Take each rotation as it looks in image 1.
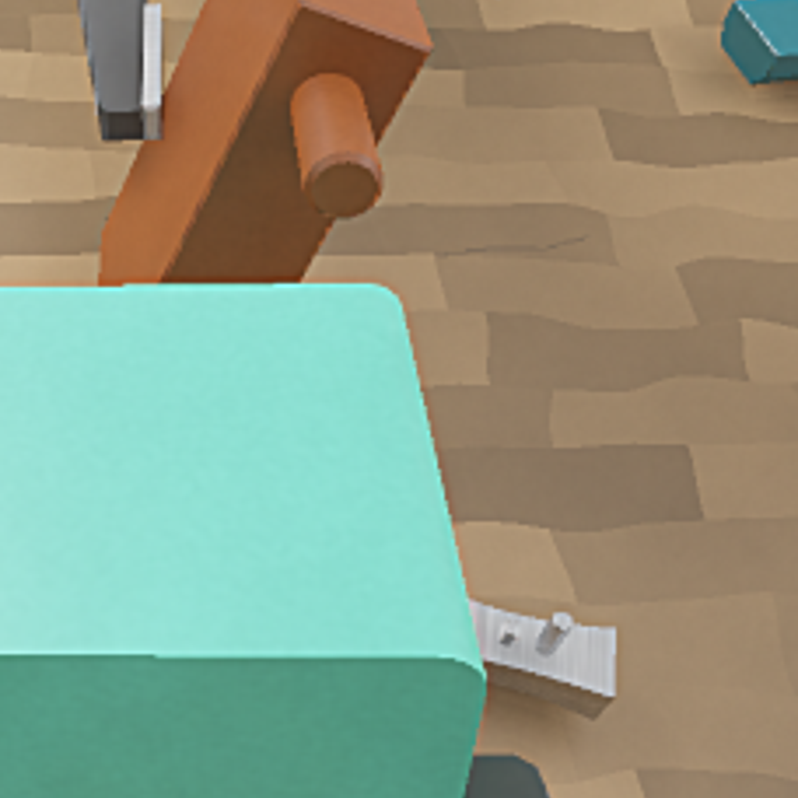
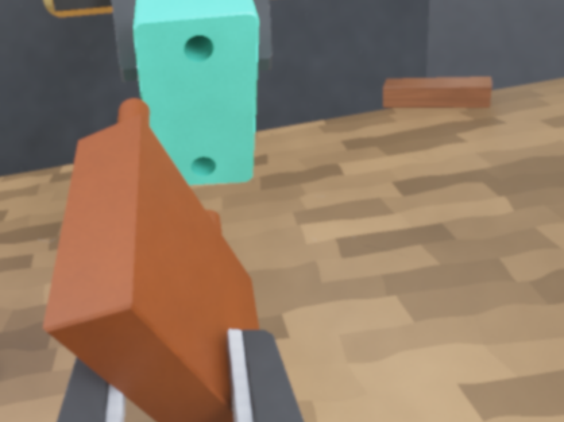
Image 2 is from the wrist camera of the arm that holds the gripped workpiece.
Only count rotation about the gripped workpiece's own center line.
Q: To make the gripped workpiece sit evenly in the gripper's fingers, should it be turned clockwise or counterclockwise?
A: counterclockwise

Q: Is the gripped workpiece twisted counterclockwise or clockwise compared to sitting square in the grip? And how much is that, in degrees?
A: clockwise, 25°
